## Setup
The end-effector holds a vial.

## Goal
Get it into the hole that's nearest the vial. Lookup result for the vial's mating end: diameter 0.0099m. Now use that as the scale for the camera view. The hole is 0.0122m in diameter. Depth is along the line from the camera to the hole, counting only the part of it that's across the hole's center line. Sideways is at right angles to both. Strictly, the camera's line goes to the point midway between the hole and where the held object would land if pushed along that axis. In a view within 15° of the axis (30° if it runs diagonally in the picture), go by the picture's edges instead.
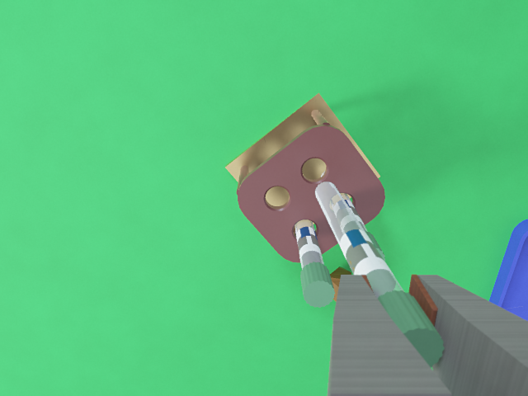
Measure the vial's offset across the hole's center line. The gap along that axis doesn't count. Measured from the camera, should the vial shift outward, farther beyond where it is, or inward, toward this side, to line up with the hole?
Inward
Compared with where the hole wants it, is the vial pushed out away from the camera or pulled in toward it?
Pushed out
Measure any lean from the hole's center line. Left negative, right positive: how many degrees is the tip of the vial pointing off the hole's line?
-2.7°
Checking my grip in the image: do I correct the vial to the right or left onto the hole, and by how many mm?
Left, 1 mm
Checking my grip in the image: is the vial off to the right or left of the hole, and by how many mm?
Right, 1 mm
